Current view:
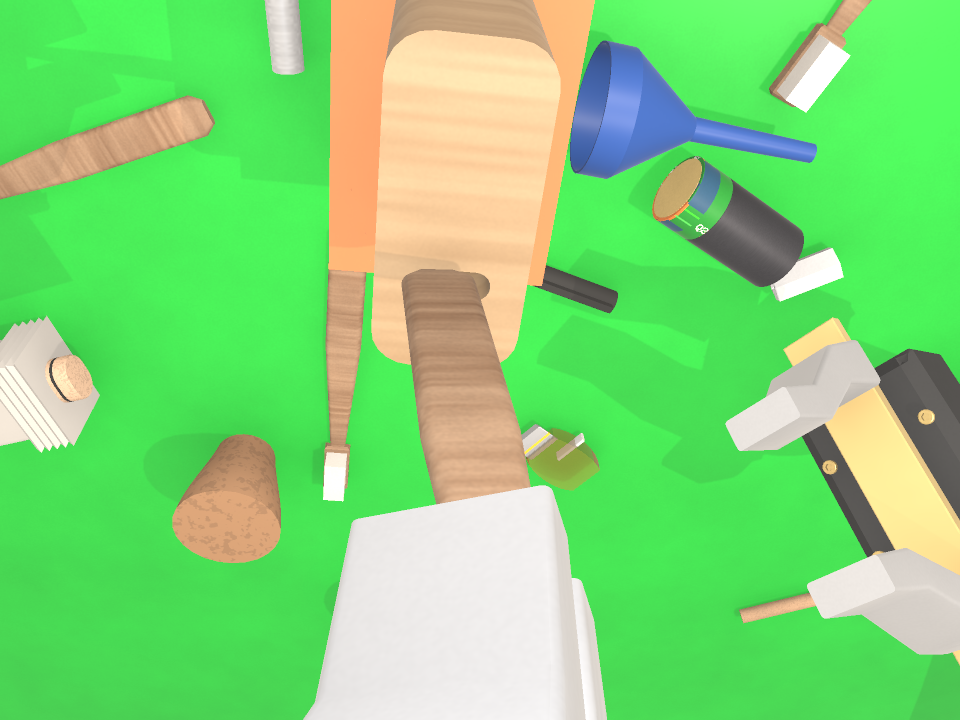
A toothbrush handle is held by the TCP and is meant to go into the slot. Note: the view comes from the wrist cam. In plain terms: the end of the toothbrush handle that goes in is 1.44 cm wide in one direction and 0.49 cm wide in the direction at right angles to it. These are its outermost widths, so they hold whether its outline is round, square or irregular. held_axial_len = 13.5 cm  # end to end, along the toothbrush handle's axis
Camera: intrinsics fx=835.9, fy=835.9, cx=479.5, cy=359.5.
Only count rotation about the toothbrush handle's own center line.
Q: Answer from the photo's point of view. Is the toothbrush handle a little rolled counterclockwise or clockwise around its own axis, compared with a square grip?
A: clockwise
